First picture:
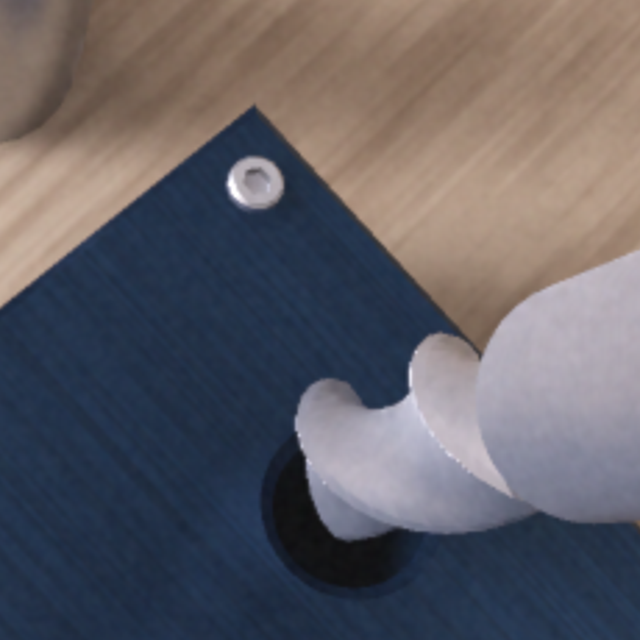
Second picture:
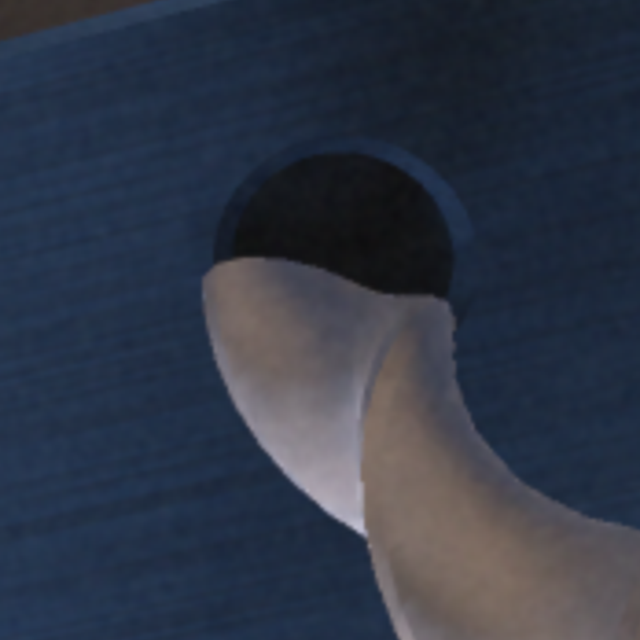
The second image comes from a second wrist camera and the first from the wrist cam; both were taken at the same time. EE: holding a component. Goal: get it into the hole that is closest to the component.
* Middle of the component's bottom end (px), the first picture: [341, 459]
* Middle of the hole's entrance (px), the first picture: [353, 507]
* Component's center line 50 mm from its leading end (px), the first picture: [549, 411]
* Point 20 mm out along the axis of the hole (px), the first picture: [418, 441]
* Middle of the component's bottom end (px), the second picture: [303, 313]
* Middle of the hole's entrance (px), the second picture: [344, 261]
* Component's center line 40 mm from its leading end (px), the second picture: [551, 614]
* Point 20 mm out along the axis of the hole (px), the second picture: [381, 345]
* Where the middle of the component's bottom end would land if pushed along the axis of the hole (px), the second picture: [293, 285]
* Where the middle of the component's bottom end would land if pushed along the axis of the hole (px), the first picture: [321, 482]

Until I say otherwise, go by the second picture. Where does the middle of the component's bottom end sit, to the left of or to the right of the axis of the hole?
Left

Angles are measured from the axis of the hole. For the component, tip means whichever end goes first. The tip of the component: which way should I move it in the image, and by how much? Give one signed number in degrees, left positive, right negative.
-11°

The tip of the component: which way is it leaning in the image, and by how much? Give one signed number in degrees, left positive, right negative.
11°

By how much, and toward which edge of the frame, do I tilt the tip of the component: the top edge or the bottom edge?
5° toward the bottom edge

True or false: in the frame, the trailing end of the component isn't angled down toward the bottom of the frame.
False

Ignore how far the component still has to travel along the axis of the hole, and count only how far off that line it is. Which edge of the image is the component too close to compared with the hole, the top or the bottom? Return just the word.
bottom

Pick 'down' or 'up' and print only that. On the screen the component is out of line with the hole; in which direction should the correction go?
up
